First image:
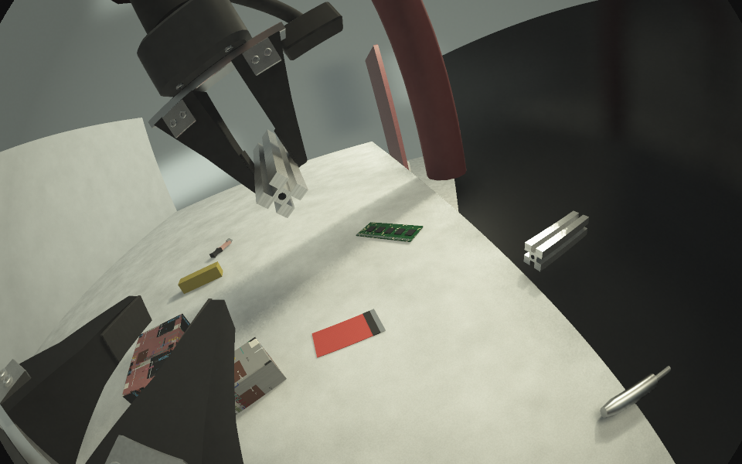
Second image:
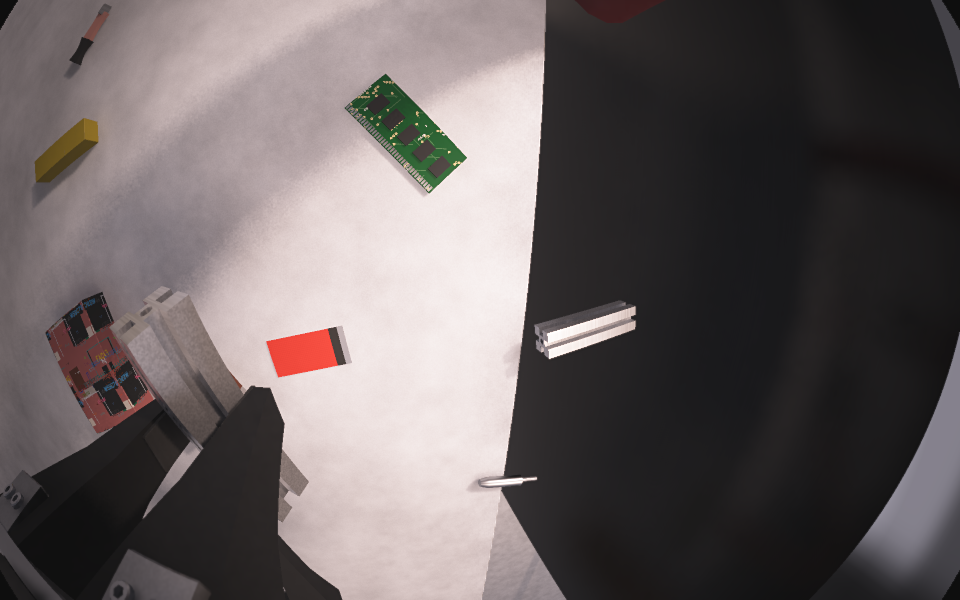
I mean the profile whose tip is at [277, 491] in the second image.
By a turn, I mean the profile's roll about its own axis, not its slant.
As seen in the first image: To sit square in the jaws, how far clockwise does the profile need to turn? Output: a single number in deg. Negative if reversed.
+22

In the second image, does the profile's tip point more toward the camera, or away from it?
Away

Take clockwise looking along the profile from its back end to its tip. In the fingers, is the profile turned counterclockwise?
No

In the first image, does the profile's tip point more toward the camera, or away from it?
Toward

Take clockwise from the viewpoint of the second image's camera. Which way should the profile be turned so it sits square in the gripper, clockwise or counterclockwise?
Counterclockwise
